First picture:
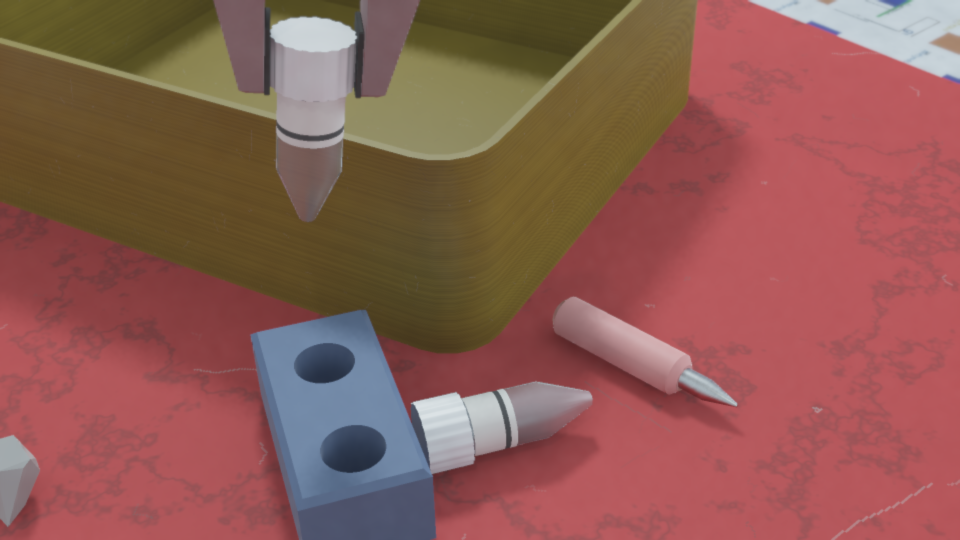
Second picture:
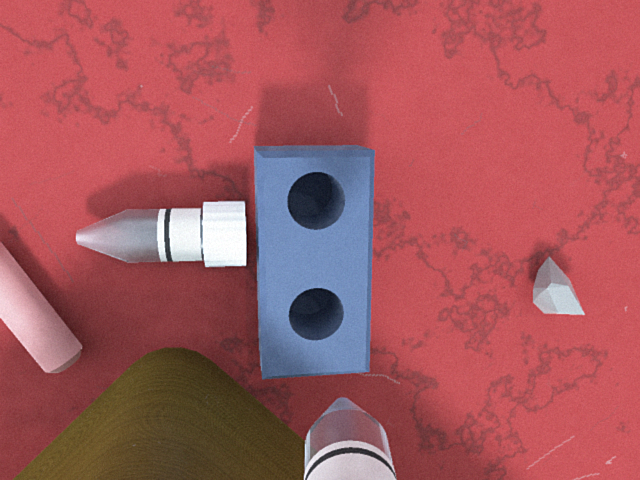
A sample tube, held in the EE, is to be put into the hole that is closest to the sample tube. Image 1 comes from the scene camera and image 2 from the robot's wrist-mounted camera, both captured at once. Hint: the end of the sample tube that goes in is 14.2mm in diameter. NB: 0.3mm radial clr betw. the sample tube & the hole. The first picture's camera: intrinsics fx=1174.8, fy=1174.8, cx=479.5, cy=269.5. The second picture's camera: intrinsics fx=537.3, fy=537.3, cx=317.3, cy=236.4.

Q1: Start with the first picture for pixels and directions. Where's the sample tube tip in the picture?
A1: (307, 217)

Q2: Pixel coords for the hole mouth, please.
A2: (324, 362)

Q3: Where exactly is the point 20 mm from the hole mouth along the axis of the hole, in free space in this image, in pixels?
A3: (316, 298)

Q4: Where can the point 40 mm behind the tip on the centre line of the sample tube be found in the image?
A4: (312, 52)

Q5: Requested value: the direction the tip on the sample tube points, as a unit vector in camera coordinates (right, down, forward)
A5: [-0.11, 0.83, 0.55]

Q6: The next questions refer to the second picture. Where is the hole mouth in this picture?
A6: (316, 314)

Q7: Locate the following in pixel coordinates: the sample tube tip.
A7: (342, 405)

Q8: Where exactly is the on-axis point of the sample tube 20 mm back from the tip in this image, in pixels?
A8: (349, 474)

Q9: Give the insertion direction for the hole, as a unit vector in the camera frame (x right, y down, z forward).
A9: [-0.15, -0.22, 0.96]

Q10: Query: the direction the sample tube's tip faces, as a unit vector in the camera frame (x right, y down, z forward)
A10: [-0.01, -0.24, 0.97]

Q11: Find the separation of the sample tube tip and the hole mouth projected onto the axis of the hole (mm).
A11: 40.7 mm

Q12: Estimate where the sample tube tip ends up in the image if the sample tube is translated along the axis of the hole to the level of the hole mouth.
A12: (313, 325)

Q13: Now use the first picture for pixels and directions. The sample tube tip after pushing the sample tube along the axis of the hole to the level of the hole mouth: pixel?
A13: (325, 354)

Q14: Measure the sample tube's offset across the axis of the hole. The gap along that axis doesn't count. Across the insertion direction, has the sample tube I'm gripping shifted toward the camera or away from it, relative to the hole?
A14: It has shifted away from the camera.

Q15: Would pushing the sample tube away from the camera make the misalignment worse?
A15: Yes

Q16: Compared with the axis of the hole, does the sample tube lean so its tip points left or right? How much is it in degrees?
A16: Left, 7.8°

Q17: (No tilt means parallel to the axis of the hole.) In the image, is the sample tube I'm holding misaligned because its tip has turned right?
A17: No

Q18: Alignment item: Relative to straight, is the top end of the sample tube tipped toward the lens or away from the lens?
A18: The top end is tipped 1.9° away from the lens.
